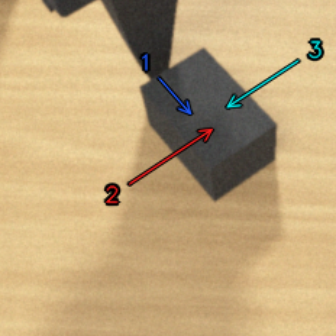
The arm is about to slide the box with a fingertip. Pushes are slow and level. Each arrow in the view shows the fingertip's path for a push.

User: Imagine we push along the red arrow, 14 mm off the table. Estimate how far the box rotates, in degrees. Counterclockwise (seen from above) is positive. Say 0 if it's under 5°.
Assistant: 0
